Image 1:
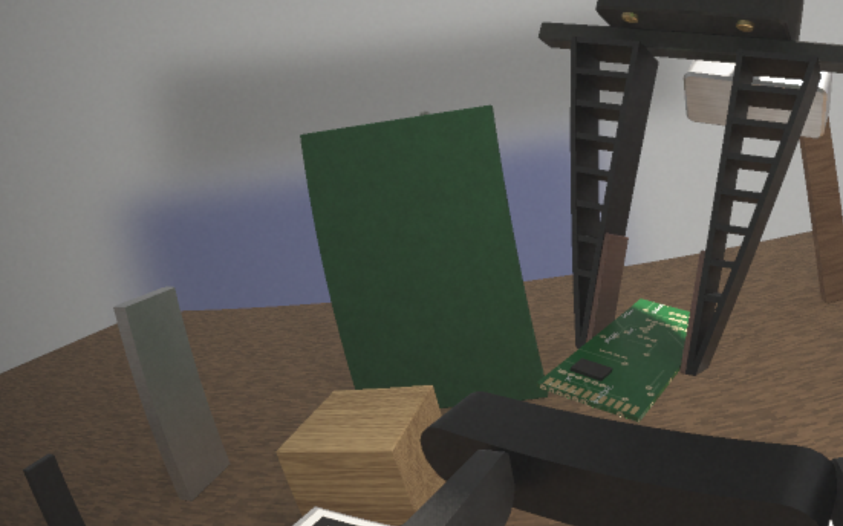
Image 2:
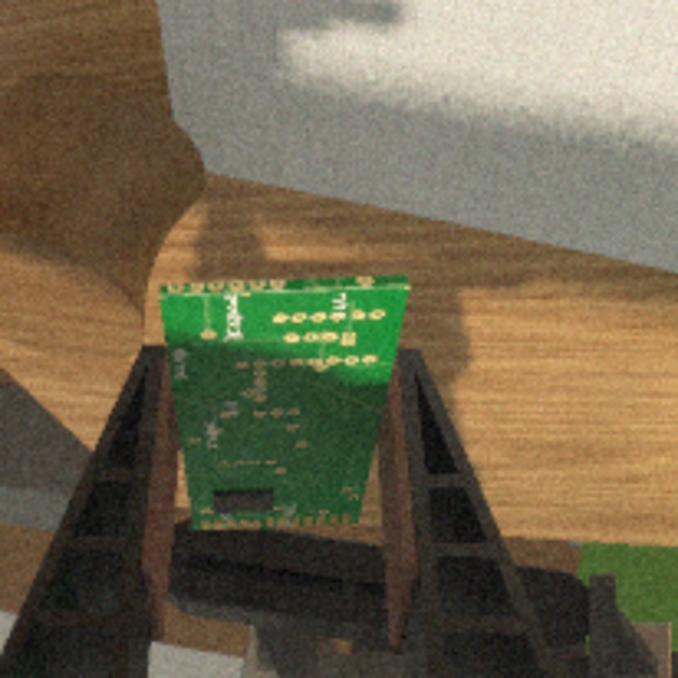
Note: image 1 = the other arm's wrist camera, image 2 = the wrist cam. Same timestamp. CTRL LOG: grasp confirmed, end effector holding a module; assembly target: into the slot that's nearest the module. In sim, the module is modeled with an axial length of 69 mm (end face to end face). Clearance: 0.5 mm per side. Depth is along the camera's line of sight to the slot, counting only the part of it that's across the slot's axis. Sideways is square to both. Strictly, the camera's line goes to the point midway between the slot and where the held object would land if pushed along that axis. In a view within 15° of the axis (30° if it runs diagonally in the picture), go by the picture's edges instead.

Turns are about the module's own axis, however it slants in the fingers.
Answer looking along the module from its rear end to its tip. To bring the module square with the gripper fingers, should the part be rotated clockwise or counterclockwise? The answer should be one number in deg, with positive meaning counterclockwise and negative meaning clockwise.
-4
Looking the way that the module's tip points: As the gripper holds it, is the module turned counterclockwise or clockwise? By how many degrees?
counterclockwise, 4 deg
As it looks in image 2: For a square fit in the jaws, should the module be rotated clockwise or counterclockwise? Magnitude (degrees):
clockwise, 4 deg
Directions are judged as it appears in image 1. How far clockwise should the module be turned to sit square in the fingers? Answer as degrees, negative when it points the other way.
-4
